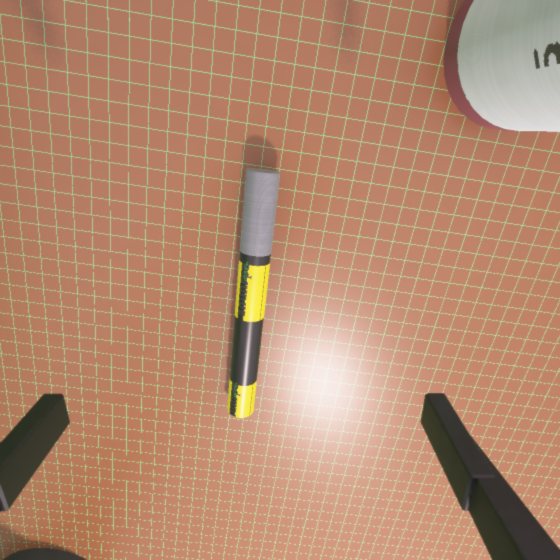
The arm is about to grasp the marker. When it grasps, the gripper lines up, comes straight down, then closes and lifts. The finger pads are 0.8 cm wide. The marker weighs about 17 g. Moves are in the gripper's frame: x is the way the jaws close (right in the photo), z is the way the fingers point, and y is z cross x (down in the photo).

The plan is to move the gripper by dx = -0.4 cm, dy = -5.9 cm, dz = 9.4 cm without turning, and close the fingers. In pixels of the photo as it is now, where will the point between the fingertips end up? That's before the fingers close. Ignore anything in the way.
(248, 164)

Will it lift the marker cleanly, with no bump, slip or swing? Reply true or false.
false
